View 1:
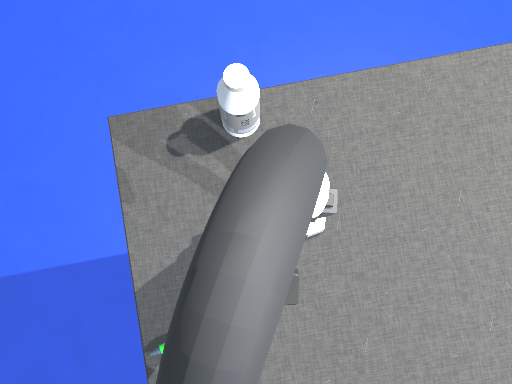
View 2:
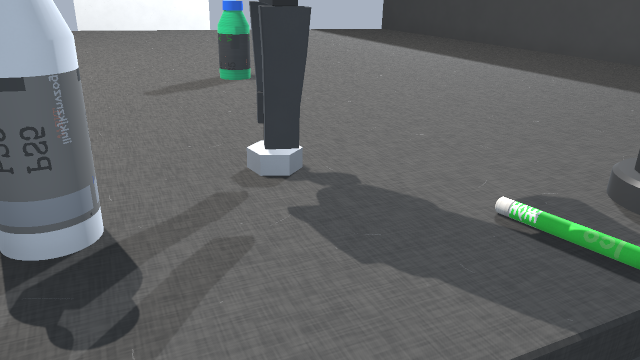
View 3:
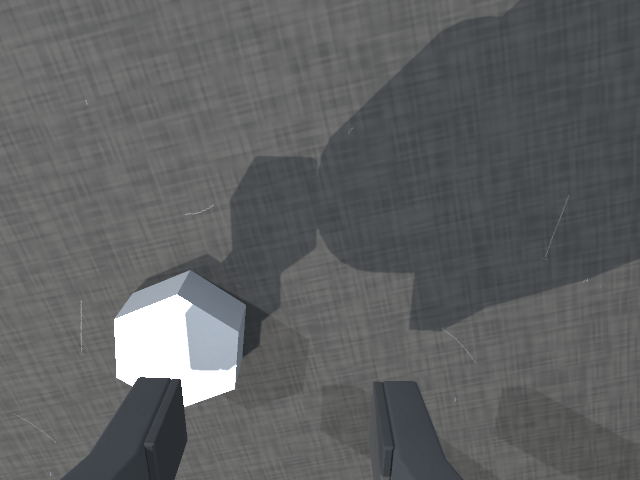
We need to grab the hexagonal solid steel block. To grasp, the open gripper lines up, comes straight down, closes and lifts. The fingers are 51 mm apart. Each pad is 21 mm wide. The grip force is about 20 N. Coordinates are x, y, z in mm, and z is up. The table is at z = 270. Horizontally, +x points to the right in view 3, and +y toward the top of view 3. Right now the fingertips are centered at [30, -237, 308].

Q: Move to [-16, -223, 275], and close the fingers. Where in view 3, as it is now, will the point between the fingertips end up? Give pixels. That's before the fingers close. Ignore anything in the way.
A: [144, 306]

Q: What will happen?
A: A finger hits the hexagonal solid steel block on the way in.

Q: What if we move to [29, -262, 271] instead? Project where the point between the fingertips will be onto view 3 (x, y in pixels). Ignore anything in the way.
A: [285, 394]
